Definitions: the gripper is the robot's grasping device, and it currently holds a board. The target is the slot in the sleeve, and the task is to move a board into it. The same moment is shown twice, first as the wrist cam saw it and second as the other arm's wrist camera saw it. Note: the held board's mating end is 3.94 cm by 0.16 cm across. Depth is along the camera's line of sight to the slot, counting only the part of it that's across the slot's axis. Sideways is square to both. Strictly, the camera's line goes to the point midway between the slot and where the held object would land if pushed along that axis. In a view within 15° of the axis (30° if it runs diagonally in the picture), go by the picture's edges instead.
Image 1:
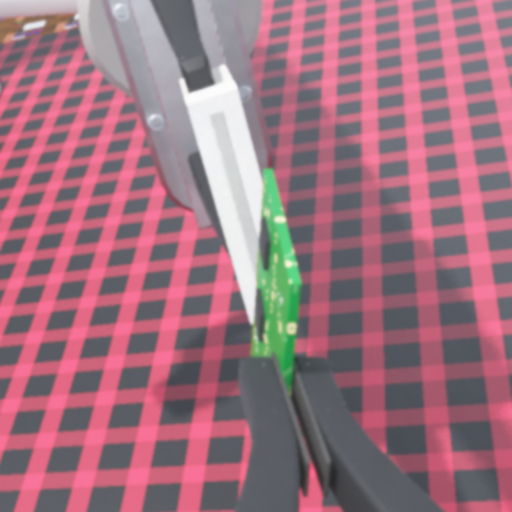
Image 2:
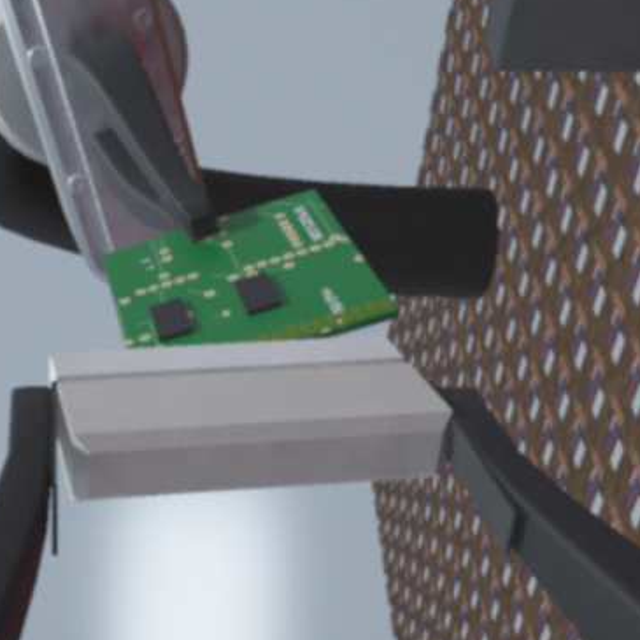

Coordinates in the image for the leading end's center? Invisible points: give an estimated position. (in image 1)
x=260, y=266
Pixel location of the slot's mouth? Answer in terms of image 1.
x=244, y=213
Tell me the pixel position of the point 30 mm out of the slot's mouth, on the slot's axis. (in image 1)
x=266, y=271
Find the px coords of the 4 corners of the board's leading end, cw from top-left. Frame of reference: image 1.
x=263, y=169, x=272, y=169, x=258, y=353, x=250, y=353
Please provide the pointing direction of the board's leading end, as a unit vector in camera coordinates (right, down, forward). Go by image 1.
[0.05, -0.51, 0.86]
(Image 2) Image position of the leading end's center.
x=267, y=352
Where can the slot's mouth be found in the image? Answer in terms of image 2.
x=217, y=374
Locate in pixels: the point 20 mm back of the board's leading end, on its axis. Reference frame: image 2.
x=238, y=291
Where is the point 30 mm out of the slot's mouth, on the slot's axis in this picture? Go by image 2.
x=171, y=292
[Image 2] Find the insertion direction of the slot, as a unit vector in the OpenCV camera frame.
[0.13, 0.45, -0.89]
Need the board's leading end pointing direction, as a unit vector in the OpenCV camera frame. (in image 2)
[0.08, 0.51, -0.86]
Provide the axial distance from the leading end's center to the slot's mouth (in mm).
6.3
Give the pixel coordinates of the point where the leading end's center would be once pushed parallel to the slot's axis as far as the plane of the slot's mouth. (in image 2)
x=280, y=372
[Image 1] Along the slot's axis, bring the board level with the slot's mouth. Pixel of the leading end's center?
x=256, y=254
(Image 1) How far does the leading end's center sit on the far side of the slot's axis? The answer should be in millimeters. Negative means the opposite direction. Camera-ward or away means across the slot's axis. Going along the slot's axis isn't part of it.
+9.0
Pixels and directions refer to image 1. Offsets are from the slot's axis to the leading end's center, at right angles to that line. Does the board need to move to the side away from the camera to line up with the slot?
No
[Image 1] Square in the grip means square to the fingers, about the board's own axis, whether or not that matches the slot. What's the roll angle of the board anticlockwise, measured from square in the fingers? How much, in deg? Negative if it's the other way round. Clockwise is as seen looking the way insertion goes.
0
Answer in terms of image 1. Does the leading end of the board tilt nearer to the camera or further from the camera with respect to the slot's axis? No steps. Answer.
nearer
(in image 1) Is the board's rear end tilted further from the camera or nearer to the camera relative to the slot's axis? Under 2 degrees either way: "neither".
further
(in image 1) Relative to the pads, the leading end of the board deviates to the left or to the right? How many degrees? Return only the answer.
3 degrees right
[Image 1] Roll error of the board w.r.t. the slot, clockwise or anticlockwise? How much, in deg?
17 degrees clockwise
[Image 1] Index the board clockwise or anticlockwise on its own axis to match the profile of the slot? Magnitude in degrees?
17 degrees anticlockwise
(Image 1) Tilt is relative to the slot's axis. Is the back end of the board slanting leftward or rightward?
It slants leftward.
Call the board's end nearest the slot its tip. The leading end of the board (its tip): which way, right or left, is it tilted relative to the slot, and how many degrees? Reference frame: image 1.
Right, 4°
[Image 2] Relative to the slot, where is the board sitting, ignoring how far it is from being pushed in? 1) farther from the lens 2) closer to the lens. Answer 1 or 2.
1
